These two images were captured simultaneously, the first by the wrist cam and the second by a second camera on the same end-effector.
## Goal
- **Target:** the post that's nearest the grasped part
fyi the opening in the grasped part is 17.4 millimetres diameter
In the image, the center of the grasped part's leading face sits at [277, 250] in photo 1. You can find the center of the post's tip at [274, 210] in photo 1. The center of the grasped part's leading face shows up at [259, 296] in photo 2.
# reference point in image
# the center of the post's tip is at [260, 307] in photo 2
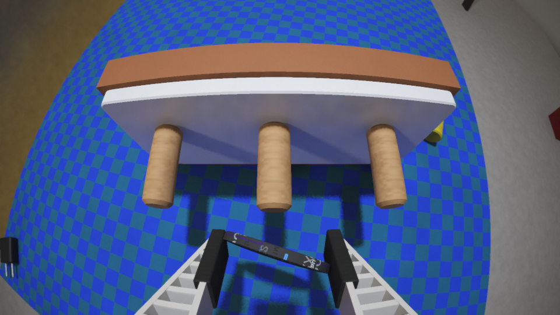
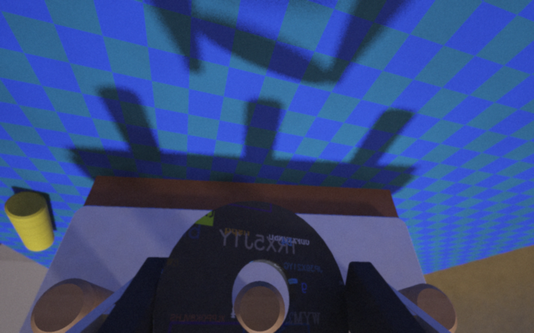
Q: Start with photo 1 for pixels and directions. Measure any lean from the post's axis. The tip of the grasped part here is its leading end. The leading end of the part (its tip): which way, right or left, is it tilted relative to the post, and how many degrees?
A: Right, 19°
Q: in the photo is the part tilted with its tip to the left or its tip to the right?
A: right
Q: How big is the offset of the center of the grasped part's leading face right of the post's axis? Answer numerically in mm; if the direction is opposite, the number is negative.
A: 1.6
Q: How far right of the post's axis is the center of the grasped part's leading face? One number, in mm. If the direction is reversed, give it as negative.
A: 1.6
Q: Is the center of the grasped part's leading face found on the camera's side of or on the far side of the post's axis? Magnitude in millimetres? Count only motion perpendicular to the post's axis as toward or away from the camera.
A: Far side, 0.7 mm
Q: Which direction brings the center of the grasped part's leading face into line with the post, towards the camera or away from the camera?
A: Towards
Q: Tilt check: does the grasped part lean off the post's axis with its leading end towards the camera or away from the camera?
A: Away
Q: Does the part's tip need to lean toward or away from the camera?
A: It needs to lean toward the camera.
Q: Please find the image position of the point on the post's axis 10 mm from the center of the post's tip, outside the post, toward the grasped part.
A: [274, 231]
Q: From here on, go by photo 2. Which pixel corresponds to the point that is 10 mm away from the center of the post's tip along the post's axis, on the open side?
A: [262, 304]
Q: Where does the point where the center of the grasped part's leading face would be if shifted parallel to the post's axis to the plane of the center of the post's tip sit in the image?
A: [255, 305]
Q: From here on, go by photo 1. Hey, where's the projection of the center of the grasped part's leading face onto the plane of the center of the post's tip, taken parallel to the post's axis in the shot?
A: [277, 210]
